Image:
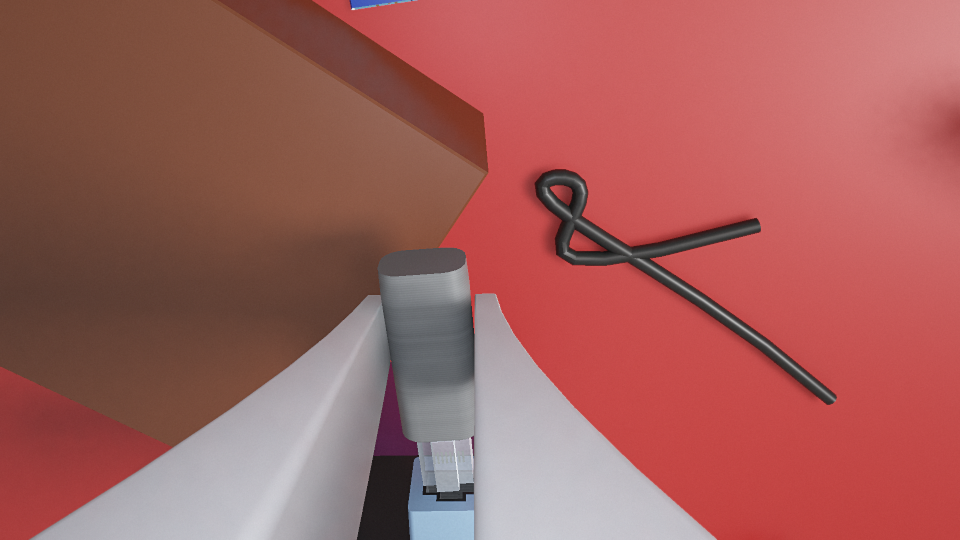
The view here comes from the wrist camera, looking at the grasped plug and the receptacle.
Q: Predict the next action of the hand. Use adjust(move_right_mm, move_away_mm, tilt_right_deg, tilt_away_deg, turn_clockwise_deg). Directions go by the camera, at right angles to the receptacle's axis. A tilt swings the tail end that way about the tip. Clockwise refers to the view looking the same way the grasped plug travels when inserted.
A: adjust(0.6, 0.4, 4, 4, 0)
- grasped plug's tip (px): (449, 474)
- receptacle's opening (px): (451, 482)
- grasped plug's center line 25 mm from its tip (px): (438, 388)
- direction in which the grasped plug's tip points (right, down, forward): [0.07, 0.89, 0.44]
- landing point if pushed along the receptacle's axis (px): (449, 483)
